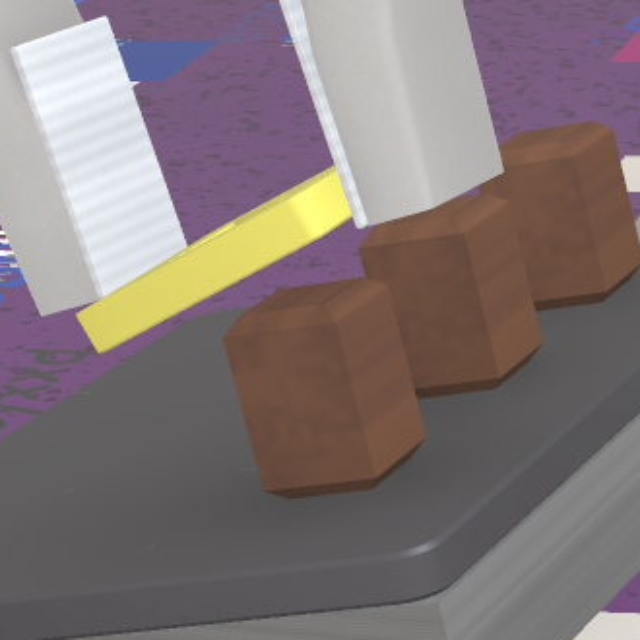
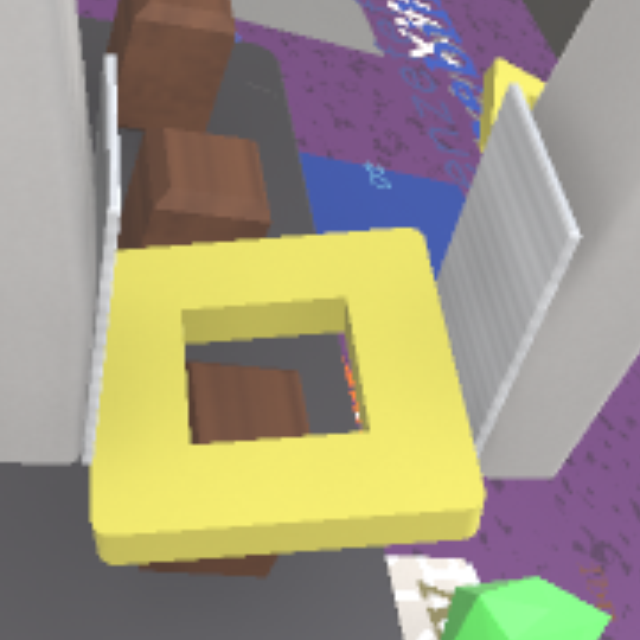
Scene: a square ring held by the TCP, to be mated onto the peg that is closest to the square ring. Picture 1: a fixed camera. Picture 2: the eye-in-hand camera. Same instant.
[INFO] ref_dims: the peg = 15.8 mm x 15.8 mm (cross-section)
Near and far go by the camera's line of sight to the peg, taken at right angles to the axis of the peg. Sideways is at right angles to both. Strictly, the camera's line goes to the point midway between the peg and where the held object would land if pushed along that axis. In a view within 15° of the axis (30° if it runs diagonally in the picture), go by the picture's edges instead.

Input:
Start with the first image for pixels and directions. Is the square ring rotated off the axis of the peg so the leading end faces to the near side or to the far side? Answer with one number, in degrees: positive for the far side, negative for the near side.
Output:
-8
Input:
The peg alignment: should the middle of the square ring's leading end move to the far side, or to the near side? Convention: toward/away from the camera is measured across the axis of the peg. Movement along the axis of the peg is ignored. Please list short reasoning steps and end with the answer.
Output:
The first image: leading end at x=275, y=253, peg at x=302, y=296
The second image: leading end at x=271, y=401, peg at x=246, y=408
Let g be the gap along the axis, d the offset away from the first image's camera, and s the offset to the right in the first image
s ≈ -1.8 mm
In the first image it looks 5.8 mm out along the axis: 0.98 g + 0.2 d = 5.8
In the second image it looks 2.1 mm across the axis (right is positive): -0.81 d + 0.58 s = 2.1
Solving: g = 6.7 mm, d = -3.9 mm
Answer: far side
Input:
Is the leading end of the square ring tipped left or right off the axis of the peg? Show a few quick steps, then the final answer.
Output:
Leading end at x=275, y=253
10 mm back along its center line: x=234, y=182
If it were straight, that would be at x=255, y=175
The difference has a component of 21.8 px left
At about 8.24 px/mm, that's 21.8 / 8.24 = 2.6 mm
Its rear end leans asin(2.6 / 10) = 15° that way, so its leading end points right
Answer: right
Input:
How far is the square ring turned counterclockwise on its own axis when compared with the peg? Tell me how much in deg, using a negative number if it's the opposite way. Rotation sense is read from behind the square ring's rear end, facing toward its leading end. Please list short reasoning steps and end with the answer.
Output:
Across its leading end, its midline runs from x=167, y=311 to x=388, y=193
Matched to the peg, that would run from x=164, y=313 to x=391, y=192
So it's rolled about 2° clockwise
Answer: -2
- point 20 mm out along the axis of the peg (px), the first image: x=261, y=141
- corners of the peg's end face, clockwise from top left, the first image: x=239, y=315, x=280, y=288, x=363, y=277, x=324, y=304
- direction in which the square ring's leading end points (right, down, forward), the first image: [0.48, 0.86, 0.16]
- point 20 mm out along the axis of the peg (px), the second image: x=302, y=285
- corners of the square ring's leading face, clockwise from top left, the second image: x=96, y=286, x=417, y=261, x=481, y=539, x=98, y=568
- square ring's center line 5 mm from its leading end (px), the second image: x=271, y=371
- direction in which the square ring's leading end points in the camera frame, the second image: [0.07, 0.64, 0.77]
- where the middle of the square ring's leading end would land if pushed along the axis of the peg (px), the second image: x=253, y=439
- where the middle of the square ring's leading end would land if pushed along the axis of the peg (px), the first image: x=289, y=305
